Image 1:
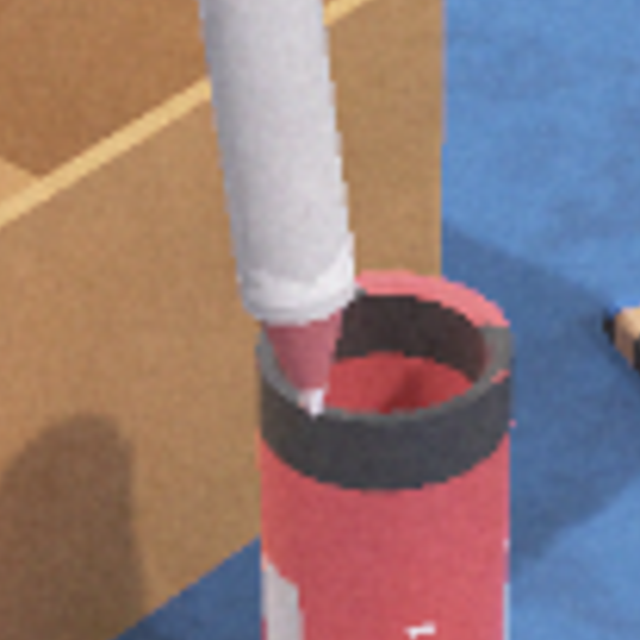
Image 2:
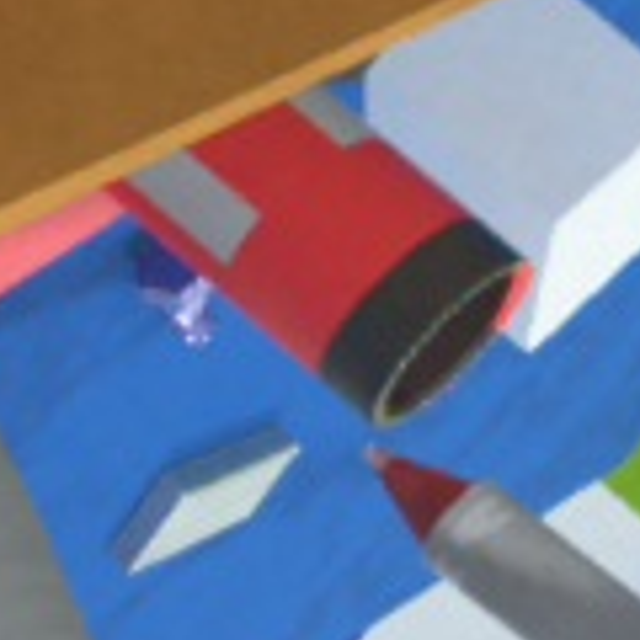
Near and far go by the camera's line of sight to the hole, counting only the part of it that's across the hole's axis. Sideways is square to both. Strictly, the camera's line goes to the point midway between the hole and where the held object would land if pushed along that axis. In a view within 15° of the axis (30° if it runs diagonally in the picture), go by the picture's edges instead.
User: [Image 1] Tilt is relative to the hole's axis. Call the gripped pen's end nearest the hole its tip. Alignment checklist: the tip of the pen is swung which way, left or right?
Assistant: right
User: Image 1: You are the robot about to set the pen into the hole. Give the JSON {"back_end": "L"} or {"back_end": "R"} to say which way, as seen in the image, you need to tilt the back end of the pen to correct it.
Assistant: {"back_end": "R"}
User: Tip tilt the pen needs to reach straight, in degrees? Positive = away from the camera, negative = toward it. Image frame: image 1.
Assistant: +3.4°
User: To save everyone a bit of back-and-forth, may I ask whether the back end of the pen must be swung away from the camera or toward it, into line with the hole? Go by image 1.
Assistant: Toward
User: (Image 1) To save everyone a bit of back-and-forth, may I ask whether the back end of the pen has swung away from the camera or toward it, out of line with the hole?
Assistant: Away
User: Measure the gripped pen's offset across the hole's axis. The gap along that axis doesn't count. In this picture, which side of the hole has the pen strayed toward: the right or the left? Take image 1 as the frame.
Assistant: It has strayed toward the left.
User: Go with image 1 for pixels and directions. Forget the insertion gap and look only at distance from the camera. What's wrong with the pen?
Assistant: Too close to the camera.
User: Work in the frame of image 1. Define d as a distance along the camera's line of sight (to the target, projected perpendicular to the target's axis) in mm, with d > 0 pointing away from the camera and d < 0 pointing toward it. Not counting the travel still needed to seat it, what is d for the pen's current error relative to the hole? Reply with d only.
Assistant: -11.4
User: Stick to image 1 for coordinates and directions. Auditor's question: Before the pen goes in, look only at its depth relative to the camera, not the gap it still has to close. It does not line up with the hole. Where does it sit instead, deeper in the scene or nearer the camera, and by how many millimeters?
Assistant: Nearer the camera, 11.4 mm
